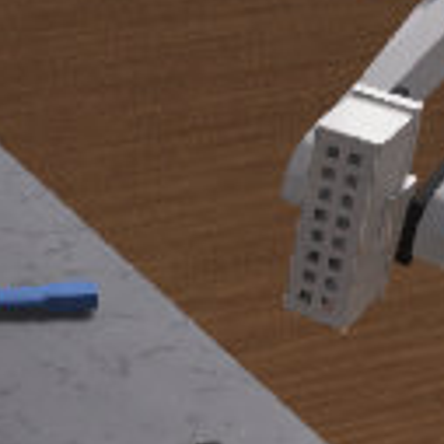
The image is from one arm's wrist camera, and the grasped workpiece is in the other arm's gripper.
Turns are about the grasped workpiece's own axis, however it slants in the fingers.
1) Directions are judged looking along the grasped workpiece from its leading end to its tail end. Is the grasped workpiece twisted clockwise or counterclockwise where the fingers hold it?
Counterclockwise
